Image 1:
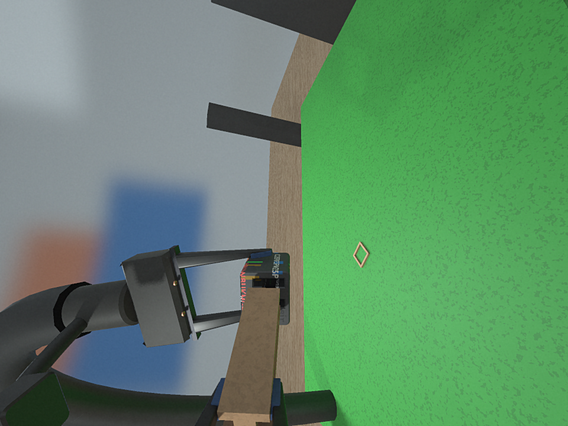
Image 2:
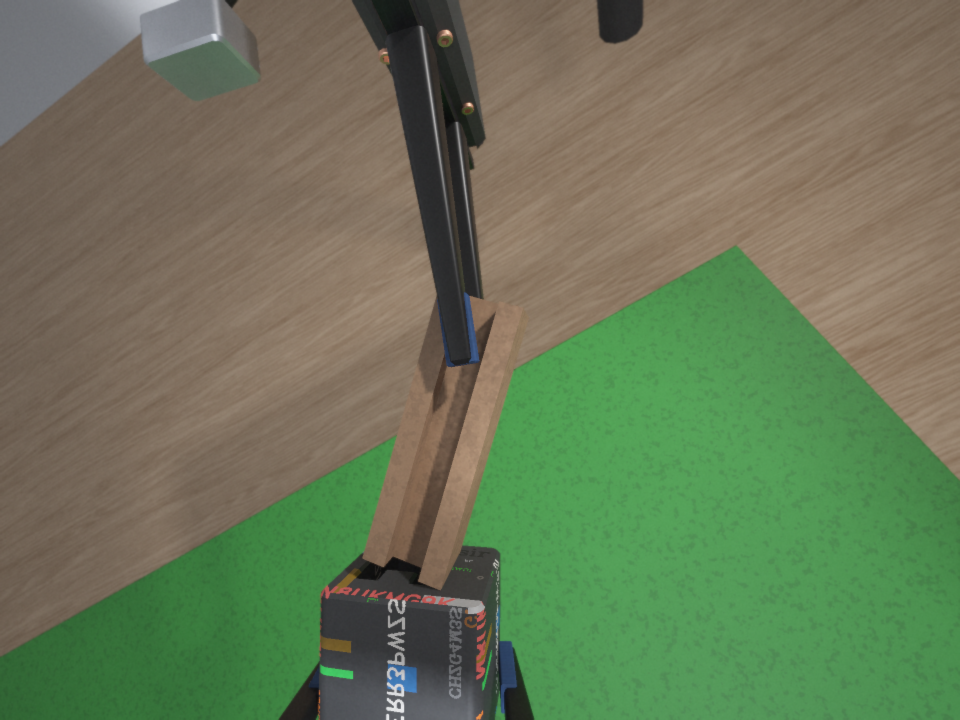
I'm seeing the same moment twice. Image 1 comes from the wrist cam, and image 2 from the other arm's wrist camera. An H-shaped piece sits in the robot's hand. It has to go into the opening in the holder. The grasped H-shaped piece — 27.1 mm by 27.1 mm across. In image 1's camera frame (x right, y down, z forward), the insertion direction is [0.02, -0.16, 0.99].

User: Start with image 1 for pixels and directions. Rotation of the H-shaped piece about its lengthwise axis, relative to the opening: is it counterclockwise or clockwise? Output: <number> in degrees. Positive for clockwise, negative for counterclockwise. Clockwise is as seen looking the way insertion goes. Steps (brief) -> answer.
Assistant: Across its leading end, its midline runs from (249, 299) to (280, 300)
Matched to the opening, that would run from (249, 299) to (280, 300)
So it's rolled about 0°
Answer: 0
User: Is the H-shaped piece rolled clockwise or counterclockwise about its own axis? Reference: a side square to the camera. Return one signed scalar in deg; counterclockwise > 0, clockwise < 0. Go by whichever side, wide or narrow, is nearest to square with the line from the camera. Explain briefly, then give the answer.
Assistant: Across its leading end, its midline runs from (249, 299) to (280, 300)
Square to the camera, that would run from (249, 297) to (279, 302)
So it's rolled about 9° counterclockwise
Answer: 9
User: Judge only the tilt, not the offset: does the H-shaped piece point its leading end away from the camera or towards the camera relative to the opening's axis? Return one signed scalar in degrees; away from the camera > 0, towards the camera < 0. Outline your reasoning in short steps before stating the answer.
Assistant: Leading end at (264, 299)
50 mm back along its center line: (256, 354)
If it were straight, that would be at (257, 338)
The difference has a component of 18.5 px away from the camera
At about 1.32 px/mm, that's 18.5 / 1.32 = 14.0 mm
Its tail end leans asin(14.0 / 50) = 16° that way, so its leading end points towards the camera
Answer: -16
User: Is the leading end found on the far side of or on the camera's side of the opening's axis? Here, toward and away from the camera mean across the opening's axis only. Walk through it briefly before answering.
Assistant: Image 1: leading end at (264, 299), opening at (268, 293)
Image 2: leading end at (415, 554), opening at (408, 561)
Let g be the gap along the axis, d the offset away from image 1's camera, and s the offset to the right in image 1
s ≈ -2.8 mm
In image 1 it looks 5.8 mm out along the axis: 0.47 g + 0.88 d + 0.01 s = 5.8
In image 2 it looks 2.1 mm out along the axis: 0.91 g - 0.2 d + 0.35 s = 2.1
Solving: g = 4.3 mm, d = 4.3 mm
Answer: Far side
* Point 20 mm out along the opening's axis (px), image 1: (266, 305)
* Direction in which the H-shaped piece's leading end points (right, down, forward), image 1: [0.04, -0.44, 0.90]
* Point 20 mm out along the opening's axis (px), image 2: (408, 505)
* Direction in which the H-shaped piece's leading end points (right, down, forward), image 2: [-0.28, 0.96, 0.04]
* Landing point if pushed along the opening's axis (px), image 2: (414, 567)
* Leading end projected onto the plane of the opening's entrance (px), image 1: (264, 297)
